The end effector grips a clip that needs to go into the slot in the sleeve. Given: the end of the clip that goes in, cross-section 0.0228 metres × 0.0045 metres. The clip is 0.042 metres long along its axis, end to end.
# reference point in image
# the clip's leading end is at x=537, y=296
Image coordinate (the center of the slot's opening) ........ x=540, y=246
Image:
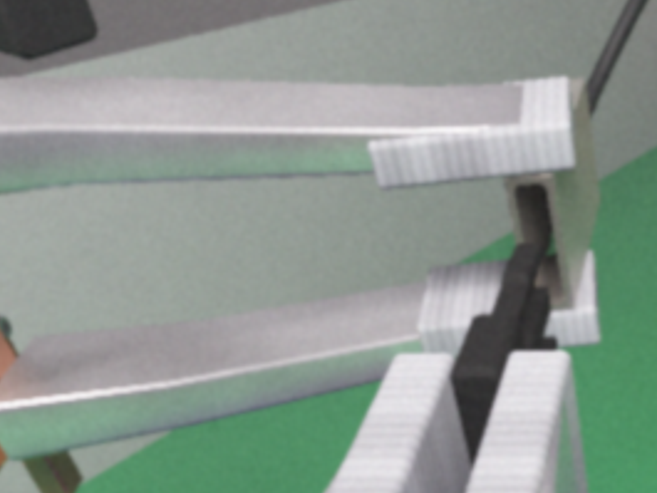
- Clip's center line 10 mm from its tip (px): x=527, y=328
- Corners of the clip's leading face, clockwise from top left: x=515, y=242, x=542, y=242, x=558, y=347, x=533, y=347
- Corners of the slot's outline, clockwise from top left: x=512, y=185, x=545, y=183, x=565, y=303, x=534, y=305
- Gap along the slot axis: 20 mm
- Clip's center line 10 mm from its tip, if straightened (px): x=529, y=326
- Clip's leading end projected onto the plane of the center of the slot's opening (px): x=552, y=245
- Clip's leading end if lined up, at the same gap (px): x=523, y=298
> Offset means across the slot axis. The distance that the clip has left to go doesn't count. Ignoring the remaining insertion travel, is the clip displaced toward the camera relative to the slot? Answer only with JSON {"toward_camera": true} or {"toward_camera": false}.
{"toward_camera": true}
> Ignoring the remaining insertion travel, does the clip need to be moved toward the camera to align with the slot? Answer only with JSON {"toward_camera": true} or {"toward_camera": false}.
{"toward_camera": false}
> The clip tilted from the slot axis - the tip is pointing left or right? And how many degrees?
0 degrees
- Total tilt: 2 degrees
